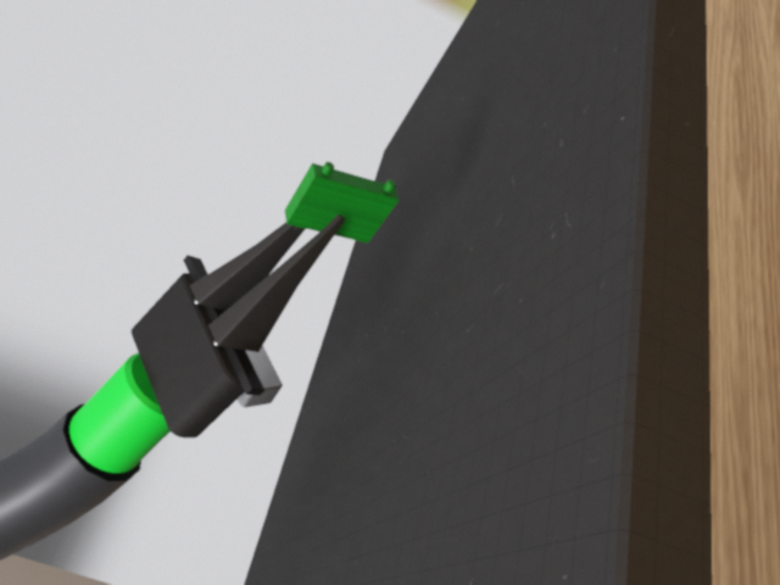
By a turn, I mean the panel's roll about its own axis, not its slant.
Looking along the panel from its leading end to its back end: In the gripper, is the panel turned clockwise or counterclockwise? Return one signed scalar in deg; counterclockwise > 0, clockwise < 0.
-17
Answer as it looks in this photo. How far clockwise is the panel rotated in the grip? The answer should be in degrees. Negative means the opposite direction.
17
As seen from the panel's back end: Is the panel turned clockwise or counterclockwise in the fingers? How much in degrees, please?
17 degrees counterclockwise
